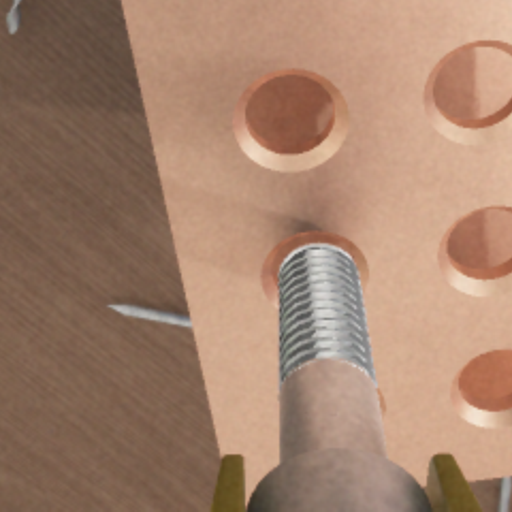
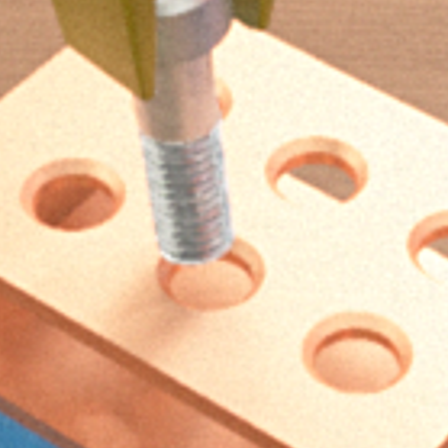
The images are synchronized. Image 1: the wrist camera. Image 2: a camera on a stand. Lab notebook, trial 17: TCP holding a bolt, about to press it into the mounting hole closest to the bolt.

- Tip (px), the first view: (318, 276)
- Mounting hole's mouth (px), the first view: (314, 276)
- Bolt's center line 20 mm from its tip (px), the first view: (326, 373)
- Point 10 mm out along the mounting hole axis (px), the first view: (321, 323)
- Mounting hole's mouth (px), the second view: (210, 270)
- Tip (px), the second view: (195, 239)
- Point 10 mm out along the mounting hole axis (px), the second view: (209, 222)
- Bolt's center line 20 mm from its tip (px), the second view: (181, 139)
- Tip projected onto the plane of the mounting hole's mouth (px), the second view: (195, 259)
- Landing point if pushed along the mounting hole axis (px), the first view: (315, 258)
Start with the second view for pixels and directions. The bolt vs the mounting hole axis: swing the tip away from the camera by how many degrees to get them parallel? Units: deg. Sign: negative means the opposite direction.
+0.9
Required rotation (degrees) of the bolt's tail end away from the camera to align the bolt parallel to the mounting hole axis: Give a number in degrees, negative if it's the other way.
-0.9
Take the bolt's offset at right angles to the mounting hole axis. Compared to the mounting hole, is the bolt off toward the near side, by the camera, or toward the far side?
Toward the far side, 2.4 mm.
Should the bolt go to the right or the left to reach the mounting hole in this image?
The right
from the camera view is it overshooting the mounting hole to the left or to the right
to the left
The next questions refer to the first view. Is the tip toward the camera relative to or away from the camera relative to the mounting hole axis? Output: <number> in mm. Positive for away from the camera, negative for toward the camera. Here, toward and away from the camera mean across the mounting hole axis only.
-3.2
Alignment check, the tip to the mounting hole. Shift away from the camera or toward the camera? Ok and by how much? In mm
3.2 mm away
